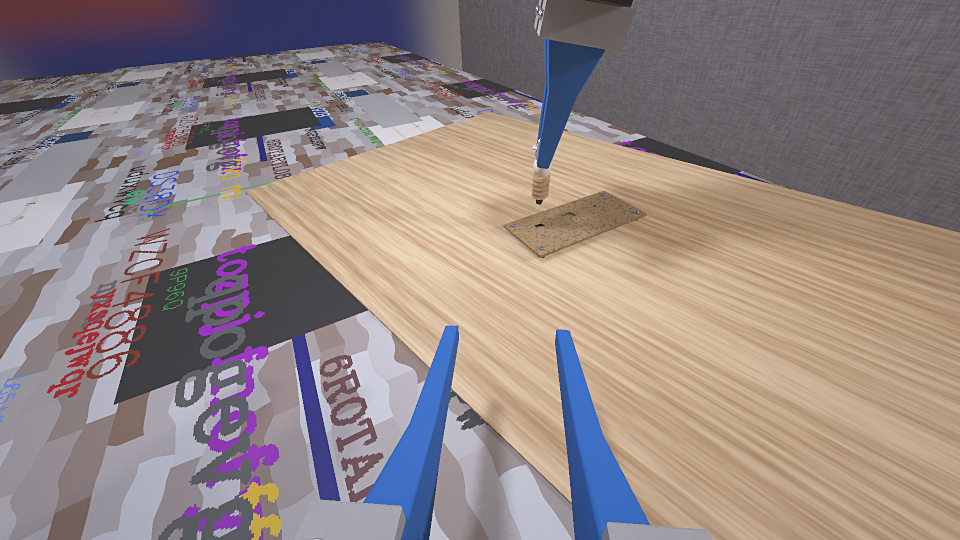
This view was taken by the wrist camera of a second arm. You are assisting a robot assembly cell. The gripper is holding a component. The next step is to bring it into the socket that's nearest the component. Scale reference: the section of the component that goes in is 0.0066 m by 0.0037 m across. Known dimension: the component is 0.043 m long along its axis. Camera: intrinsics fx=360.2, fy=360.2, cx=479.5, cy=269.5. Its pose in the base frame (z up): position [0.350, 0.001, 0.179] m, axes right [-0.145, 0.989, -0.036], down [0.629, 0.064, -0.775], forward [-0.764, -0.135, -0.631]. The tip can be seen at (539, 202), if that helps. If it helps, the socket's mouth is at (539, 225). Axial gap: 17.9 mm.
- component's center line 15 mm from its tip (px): (541, 182)
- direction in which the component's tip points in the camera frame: [0.03, 0.77, 0.64]
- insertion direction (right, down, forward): [0.04, 0.77, 0.63]
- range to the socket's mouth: 26.1 cm
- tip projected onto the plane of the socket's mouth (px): (537, 224)
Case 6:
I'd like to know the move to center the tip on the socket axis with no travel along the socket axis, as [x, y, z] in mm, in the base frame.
[1.1, 1.2, 0.0]
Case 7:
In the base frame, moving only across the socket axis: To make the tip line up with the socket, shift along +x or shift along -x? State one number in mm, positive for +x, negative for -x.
+1.1
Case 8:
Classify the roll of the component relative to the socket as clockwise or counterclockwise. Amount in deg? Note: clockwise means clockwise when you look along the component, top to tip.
Unclear from this view: somewhere between 28° counterclockwise and 76° counterclockwise. A closer look or another angle would help.
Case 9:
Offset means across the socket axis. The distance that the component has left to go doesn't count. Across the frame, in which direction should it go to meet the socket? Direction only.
right
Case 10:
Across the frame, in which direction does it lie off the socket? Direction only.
left
